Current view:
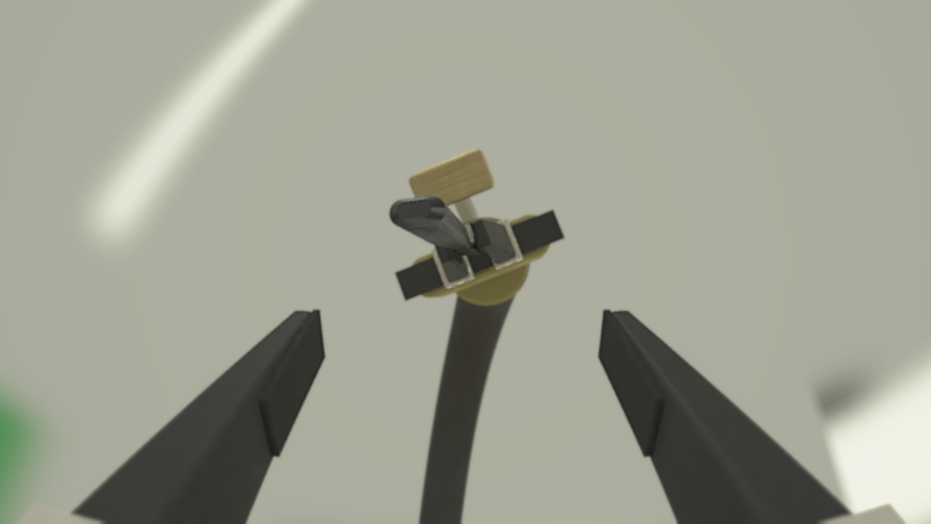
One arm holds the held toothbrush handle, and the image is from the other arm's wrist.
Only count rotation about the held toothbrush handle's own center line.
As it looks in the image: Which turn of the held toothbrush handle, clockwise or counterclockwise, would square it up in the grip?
Counterclockwise
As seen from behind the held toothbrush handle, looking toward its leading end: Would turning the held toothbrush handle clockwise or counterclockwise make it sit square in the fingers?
Clockwise
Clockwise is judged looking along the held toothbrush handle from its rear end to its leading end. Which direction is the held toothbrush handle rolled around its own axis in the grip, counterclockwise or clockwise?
Counterclockwise
